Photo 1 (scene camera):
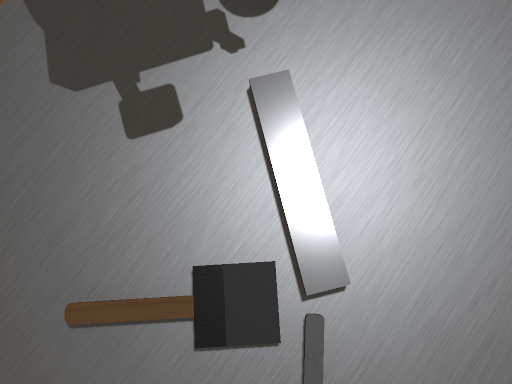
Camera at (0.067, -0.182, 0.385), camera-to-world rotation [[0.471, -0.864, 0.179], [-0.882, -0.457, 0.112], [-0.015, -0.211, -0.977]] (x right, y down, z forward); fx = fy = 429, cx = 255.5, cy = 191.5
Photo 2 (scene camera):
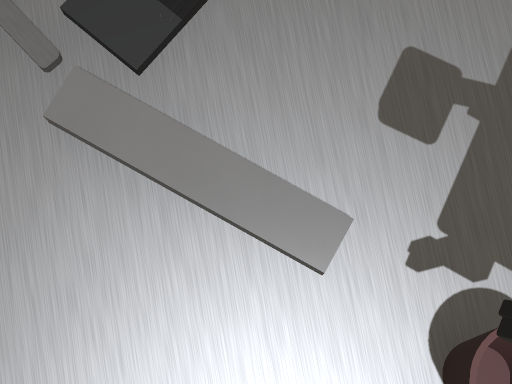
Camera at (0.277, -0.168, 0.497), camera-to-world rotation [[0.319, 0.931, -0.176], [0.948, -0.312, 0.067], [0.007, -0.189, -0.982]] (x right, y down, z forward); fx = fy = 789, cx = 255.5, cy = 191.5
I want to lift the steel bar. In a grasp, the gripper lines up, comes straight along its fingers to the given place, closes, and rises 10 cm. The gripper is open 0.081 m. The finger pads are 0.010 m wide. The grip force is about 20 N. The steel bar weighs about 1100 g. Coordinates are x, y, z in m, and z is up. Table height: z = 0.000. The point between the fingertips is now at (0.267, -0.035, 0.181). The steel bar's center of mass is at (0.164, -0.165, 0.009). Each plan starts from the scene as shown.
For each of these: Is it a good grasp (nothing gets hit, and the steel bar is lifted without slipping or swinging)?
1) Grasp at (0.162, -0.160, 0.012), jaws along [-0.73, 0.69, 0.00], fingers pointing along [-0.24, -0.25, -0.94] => Yes
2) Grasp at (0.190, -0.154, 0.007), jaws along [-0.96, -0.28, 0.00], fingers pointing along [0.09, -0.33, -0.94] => No
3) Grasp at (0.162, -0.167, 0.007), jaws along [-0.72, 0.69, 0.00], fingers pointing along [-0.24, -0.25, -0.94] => Yes
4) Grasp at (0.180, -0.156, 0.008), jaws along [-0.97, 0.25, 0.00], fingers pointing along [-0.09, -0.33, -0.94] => No
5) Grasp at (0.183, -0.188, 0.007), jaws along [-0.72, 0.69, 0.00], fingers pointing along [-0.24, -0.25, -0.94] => No
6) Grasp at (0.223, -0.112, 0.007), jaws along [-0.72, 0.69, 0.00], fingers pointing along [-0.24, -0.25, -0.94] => No
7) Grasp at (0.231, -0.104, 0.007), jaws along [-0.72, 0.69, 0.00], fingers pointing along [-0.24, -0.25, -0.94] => No
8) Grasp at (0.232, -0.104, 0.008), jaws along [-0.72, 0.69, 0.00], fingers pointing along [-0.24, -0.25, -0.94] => No
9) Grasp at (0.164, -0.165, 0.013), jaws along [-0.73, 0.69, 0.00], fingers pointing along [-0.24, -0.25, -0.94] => Yes
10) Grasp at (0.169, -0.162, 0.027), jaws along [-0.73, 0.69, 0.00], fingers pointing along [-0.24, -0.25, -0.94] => No
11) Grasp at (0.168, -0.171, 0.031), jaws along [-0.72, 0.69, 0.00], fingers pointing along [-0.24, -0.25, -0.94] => No
